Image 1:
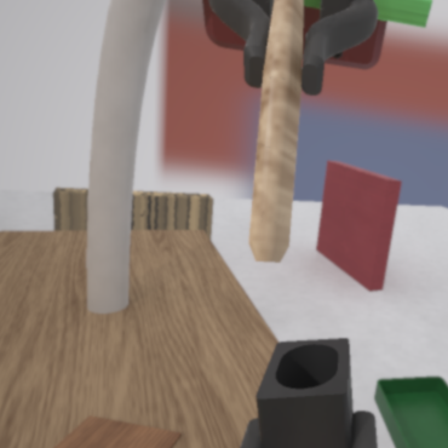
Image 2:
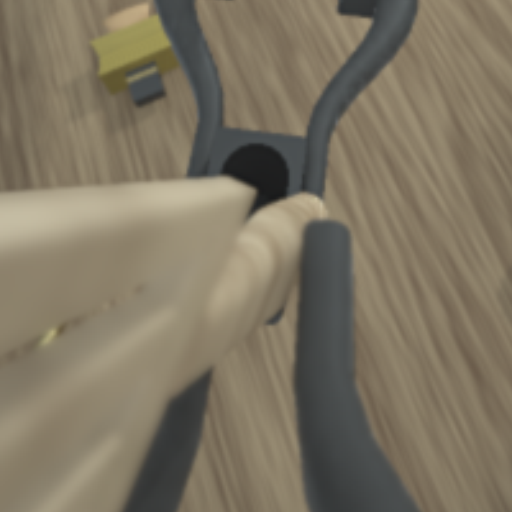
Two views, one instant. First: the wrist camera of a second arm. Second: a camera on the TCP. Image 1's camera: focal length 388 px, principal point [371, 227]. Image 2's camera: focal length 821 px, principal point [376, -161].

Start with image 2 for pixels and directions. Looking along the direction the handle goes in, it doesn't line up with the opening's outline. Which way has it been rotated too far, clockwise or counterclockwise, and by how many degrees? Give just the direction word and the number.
clockwise 17
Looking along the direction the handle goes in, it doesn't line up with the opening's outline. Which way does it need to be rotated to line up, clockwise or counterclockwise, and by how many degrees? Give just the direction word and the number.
counterclockwise 17
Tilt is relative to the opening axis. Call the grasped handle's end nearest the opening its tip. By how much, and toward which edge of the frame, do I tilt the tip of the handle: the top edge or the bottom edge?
16° toward the bottom edge
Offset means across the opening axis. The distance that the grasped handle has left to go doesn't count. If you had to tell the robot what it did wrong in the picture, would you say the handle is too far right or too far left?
I'd say it's too far right.
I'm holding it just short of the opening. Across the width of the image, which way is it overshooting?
To the right.
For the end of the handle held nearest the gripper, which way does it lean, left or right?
left
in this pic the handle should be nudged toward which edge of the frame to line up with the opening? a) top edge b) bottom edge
a
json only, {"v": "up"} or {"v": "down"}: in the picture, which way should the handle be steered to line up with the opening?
{"v": "up"}
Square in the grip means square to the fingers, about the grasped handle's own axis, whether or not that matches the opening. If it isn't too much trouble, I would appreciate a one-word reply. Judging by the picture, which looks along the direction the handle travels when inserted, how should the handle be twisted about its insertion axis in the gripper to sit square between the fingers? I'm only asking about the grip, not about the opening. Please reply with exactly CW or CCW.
CCW
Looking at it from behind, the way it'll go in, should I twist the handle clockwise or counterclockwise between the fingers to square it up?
counterclockwise
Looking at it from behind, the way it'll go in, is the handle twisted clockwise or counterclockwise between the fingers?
clockwise
